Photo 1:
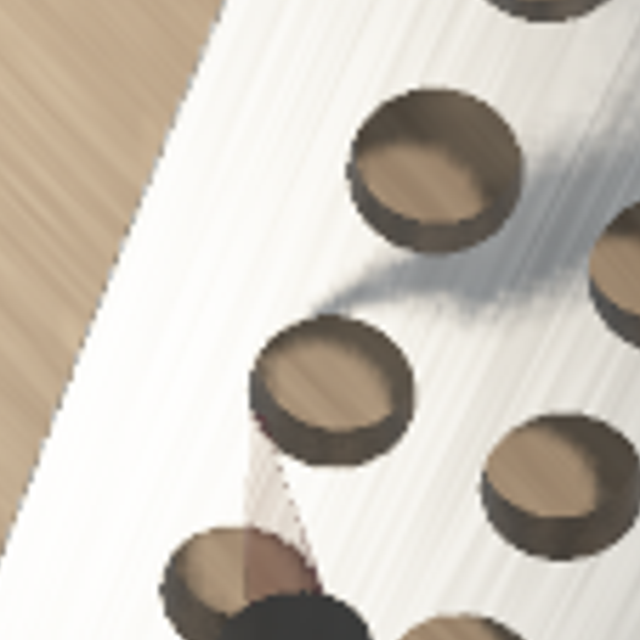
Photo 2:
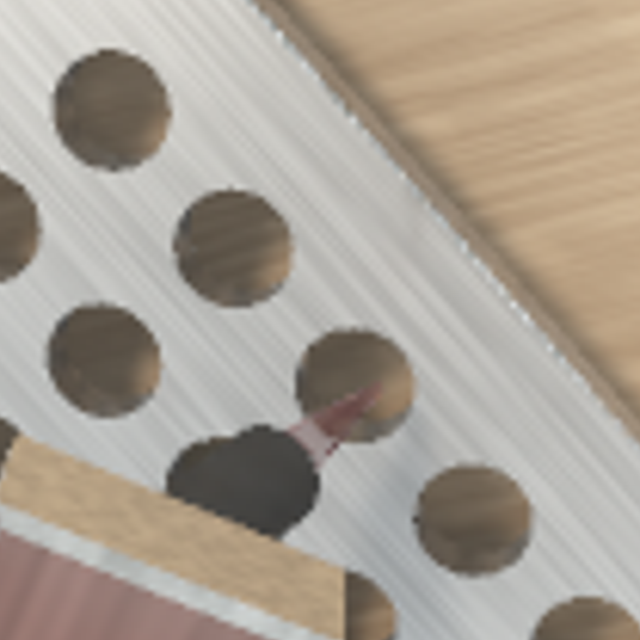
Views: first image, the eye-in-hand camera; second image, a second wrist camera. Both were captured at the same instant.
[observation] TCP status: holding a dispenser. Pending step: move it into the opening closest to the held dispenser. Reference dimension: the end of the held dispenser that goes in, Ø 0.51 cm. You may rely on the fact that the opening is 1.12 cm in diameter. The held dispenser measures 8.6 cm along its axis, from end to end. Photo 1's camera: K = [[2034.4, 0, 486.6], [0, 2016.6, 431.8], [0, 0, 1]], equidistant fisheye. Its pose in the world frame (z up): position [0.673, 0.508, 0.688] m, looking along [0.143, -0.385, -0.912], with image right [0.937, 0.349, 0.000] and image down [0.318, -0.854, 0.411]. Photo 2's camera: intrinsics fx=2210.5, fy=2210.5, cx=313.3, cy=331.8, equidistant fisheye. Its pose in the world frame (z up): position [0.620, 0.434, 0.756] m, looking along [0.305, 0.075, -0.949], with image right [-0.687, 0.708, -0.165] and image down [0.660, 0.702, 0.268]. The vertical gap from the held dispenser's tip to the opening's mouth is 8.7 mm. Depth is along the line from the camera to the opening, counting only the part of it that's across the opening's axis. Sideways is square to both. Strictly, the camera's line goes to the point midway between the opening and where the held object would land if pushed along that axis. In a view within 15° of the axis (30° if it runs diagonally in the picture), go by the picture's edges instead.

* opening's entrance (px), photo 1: (331, 393)
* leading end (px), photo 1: (257, 419)
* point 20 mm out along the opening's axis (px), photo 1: (307, 531)
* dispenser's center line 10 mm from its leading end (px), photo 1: (273, 522)
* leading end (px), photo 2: (378, 387)
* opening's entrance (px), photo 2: (354, 386)
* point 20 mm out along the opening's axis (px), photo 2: (319, 456)
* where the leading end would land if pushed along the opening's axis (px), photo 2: (391, 359)
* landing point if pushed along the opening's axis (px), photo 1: (271, 365)

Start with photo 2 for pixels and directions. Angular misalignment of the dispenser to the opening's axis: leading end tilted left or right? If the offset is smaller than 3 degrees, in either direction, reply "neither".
right

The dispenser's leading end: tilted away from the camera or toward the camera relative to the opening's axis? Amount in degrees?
toward, 10.8 degrees

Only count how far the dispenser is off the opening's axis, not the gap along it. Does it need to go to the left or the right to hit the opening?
left

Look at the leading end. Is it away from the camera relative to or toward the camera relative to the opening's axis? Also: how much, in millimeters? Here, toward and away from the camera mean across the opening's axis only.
toward, 3.9 mm

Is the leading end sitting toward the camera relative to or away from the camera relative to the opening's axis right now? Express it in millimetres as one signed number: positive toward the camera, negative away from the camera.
+3.9
